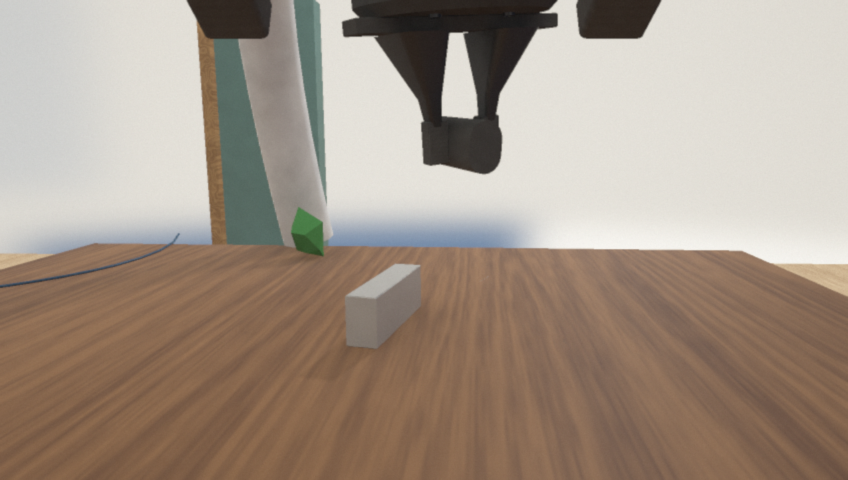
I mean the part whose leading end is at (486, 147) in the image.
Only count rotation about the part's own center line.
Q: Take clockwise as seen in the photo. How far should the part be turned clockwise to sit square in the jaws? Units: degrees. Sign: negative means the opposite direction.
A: -6
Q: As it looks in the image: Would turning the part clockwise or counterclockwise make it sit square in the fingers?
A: Counterclockwise
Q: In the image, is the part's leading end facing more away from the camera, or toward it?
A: Toward
